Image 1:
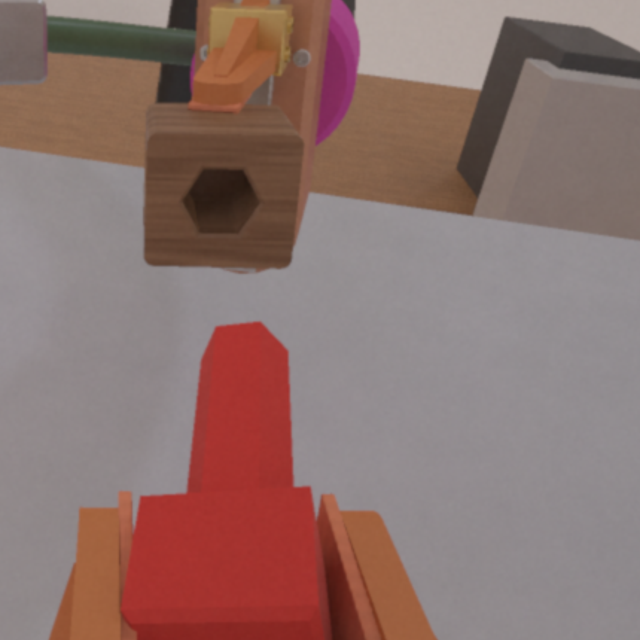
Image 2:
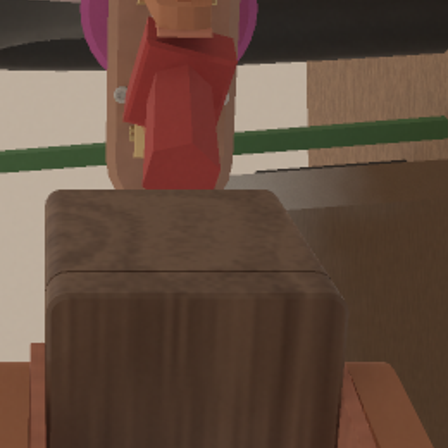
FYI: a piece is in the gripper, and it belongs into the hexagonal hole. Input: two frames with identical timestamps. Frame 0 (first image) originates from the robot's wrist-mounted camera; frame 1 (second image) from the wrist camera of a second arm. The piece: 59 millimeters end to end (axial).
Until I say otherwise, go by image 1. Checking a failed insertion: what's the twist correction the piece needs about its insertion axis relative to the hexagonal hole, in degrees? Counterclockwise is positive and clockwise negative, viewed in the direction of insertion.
-13.6°
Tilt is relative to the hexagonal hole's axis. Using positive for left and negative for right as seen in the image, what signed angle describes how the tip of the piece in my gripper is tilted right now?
-8.8°
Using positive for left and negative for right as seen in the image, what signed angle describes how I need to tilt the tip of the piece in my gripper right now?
8.8°
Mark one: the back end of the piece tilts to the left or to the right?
left
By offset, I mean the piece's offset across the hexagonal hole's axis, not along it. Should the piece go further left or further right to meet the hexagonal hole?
right
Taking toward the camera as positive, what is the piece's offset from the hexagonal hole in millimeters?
-9.3 mm
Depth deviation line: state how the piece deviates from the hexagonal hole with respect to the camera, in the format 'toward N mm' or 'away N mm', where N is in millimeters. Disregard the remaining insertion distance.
away 9.3 mm
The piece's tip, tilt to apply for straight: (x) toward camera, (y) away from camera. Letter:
y
